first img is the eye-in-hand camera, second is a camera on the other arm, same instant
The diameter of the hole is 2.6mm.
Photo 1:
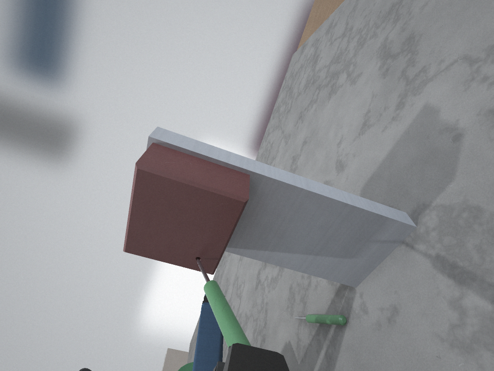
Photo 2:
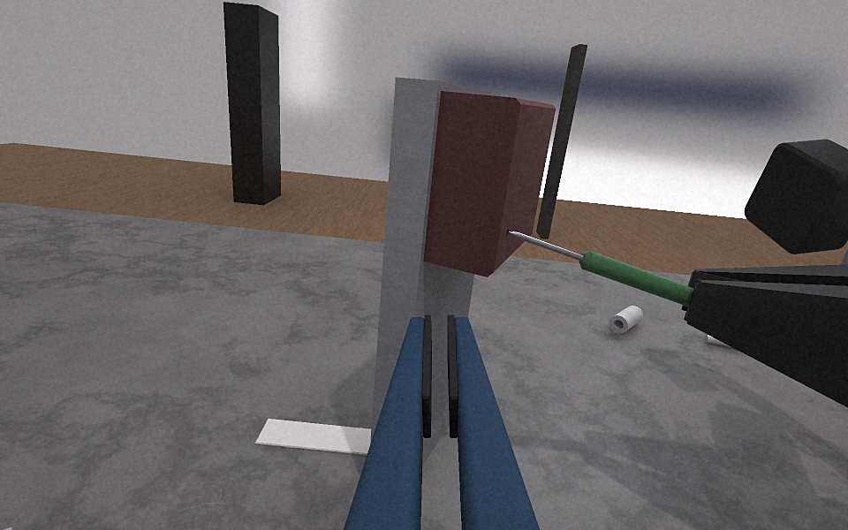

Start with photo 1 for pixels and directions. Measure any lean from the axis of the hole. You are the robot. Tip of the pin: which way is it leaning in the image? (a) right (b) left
b
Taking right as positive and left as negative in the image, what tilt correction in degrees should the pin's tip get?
18°
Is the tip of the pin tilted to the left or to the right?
The tip is tilted to the left.
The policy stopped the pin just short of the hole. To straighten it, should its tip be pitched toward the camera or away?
Its tip should be pitched toward the camera.
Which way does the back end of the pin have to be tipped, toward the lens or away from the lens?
Away from the lens
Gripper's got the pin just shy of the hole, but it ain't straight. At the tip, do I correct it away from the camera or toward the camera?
Toward
